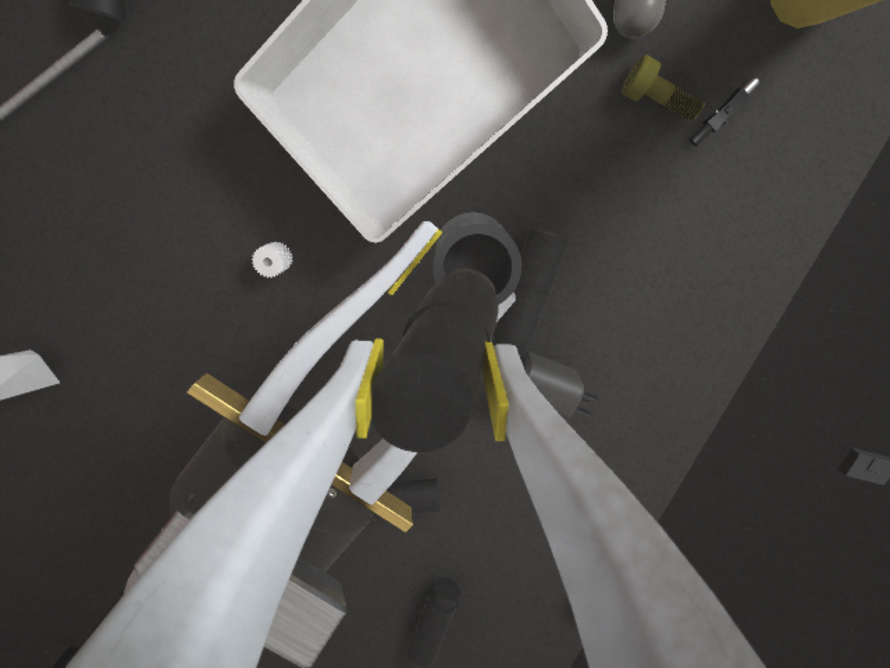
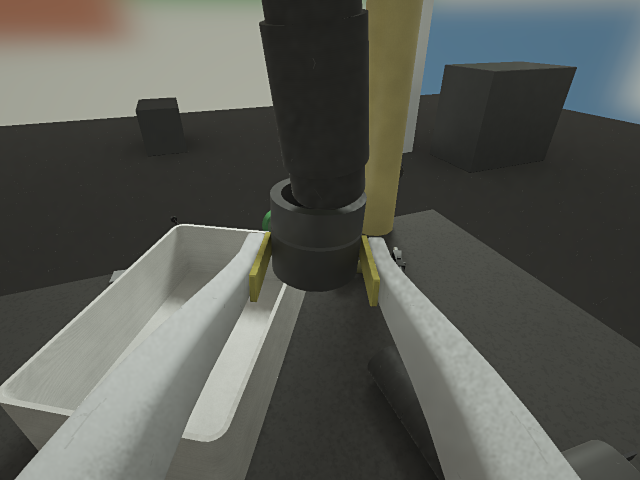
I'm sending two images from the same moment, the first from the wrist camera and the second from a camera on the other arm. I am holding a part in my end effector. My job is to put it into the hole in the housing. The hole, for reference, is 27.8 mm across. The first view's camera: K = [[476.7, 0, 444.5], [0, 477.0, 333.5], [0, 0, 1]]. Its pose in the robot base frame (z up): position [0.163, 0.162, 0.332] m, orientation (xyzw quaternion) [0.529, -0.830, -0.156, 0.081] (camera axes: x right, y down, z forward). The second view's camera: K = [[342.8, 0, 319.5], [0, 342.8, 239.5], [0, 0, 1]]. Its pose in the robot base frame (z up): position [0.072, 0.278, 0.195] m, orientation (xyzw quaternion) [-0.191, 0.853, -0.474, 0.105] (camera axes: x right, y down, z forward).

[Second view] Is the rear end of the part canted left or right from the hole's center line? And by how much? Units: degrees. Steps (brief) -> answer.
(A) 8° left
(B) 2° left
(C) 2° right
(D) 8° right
Tip at [328, 190]
30 mm back along its center line: [320, 97]
If it were straight, that would be at [335, 94]
The difference has a component of 14.7 px left
At about 3.51 px/mm, that's 14.7 / 3.51 = 4.2 mm
Its rear end leans asin(4.2 / 30) = 8° that way, so its tip points right
Final answer: A
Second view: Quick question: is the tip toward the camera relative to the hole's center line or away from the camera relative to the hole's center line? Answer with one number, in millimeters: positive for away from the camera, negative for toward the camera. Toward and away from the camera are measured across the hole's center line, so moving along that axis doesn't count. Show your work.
The second view: tip at [328, 190], hole at [318, 193]
The first view: tip at [466, 297], hole at [477, 268]
Let g be the gap along the axis, d the offset away from the second view's camera, and s the offset to the right in the second view
s ≈ 3.5 mm
In the second view it looks 1.1 mm out along the axis: 0.91 g + 0.41 d - 0.01 s = 1.1
In the first view it looks -7.4 mm across the axis (right is positive): 0.86 d + 0.51 s = -7.4
Solving: g = 6.1 mm, d = -10.7 mm
Final answer: -10.7
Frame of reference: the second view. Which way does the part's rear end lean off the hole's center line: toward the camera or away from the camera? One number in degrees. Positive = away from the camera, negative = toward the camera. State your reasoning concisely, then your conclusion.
Tip at [328, 190]
30 mm back along its center line: [320, 97]
If it were straight, that would be at [335, 94]
The difference has a component of 2.1 px toward the camera
At about 0.59 px/mm, that's 2.1 / 0.59 = 3.6 mm
Its rear end leans asin(3.6 / 30) = 7° that way, so its tip points away from the camera
Final answer: -7
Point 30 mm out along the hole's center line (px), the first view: [483, 290]
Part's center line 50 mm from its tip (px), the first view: [445, 346]
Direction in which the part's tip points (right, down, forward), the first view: [0.17, -0.36, 0.92]
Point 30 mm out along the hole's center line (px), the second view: [323, 108]
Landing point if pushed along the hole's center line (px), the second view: [327, 206]
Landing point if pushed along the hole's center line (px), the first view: [465, 293]
